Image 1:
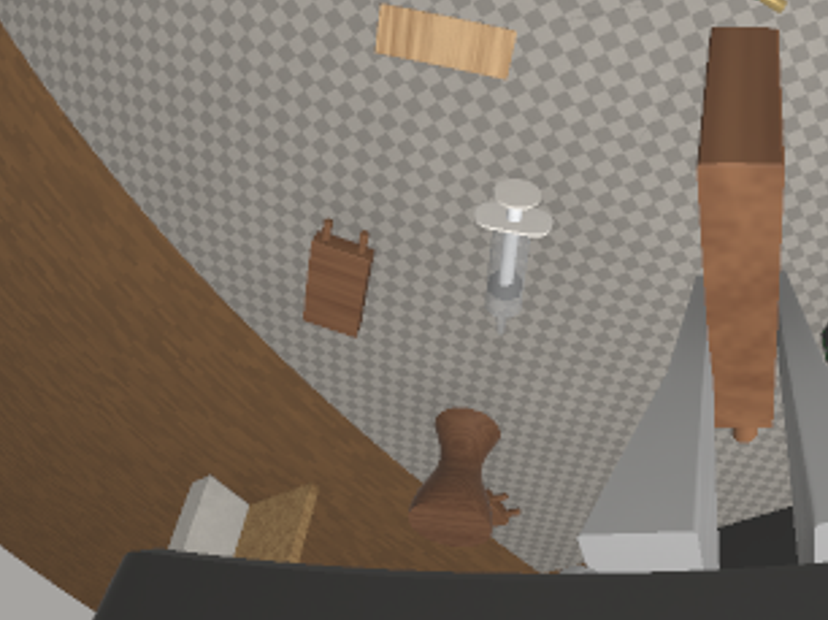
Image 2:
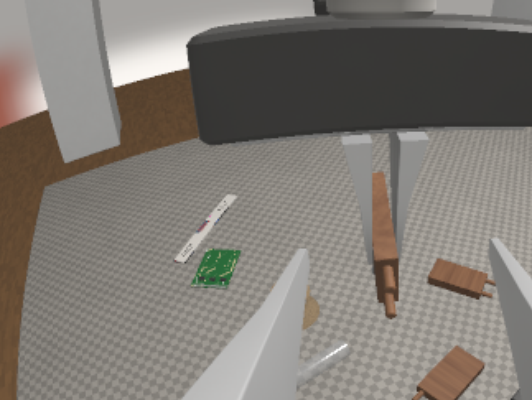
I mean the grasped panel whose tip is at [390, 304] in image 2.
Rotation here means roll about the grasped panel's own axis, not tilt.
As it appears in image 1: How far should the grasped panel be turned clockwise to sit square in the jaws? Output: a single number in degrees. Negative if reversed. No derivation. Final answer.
-2.7

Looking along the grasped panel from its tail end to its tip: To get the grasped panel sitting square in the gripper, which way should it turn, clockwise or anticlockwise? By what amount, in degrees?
anticlockwise, 2.7°

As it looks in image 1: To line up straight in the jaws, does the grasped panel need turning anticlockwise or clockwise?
anticlockwise
